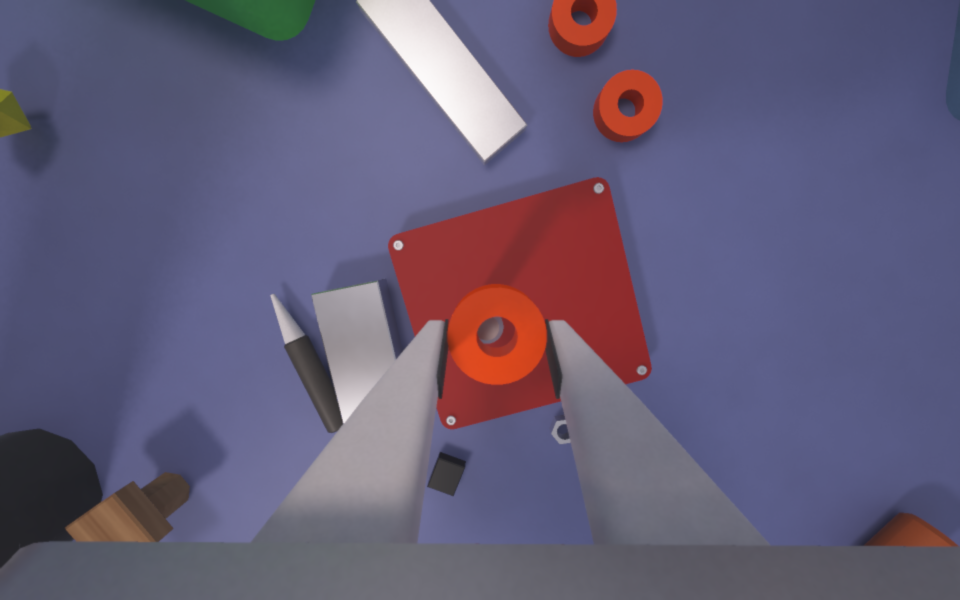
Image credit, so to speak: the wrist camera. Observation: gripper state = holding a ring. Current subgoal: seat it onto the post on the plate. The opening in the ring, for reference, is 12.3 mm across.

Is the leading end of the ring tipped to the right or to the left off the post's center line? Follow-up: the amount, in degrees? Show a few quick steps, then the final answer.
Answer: Leading end at (495, 329)
10 mm back along its center line: (496, 336)
If it were straight, that would be at (496, 335)
The difference has a component of 0.0 px to the left
At about 3.37 px/mm, that's 0.0 / 3.37 = 0.0 mm
Its tail end leans asin(0.0 / 10) = 0° that way
Answer: 0°
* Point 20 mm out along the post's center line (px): (486, 341)
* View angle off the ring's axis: 13°
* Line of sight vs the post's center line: 11°
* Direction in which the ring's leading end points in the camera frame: [0.01, -0.14, 0.99]

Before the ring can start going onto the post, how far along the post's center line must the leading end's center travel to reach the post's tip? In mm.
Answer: Can't tell exactly from nearly end-on: about 0 to 9 mm. A look from the side would help.
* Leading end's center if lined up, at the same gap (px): (486, 329)
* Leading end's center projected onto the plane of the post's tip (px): (495, 327)
